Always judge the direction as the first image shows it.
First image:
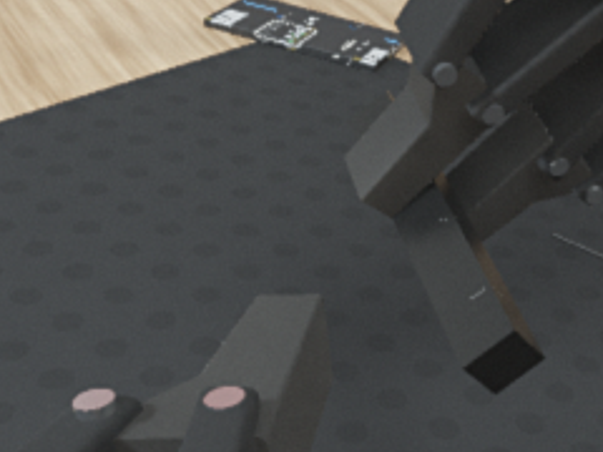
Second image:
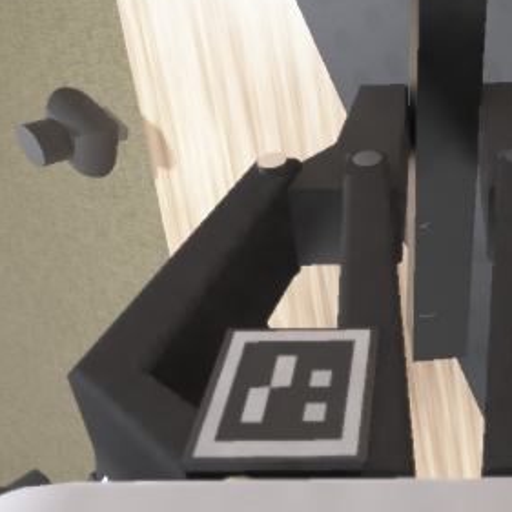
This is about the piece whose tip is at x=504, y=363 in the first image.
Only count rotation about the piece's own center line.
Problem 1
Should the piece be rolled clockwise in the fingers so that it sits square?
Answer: no
